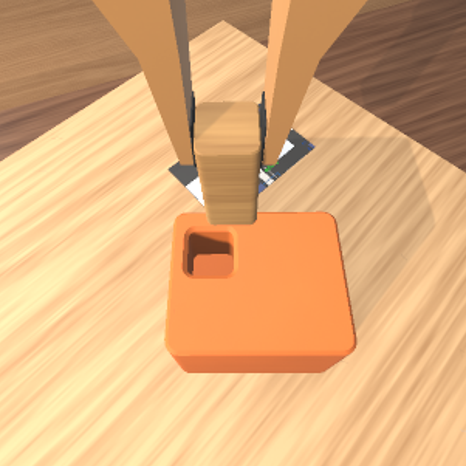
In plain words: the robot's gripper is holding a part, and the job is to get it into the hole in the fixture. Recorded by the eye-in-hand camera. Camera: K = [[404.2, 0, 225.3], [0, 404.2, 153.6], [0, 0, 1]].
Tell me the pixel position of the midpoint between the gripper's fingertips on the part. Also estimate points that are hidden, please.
(227, 150)

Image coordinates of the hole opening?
(210, 251)

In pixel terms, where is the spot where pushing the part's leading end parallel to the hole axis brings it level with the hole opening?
(231, 230)

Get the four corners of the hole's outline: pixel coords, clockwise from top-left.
(188, 229), (233, 229), (233, 273), (186, 274)

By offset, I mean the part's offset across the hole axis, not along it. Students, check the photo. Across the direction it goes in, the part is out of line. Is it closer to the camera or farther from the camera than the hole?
Farther

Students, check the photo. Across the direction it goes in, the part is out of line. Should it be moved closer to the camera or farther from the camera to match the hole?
Closer

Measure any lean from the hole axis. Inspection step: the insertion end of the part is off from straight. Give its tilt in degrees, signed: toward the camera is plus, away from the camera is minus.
-2°

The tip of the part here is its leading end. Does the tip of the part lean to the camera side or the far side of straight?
It leans to the far side, by 2°.

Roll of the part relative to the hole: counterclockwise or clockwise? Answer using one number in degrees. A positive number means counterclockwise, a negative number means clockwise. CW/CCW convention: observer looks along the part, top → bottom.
0

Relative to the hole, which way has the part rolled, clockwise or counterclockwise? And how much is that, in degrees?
0°

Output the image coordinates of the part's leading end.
(231, 203)

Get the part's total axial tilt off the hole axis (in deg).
2
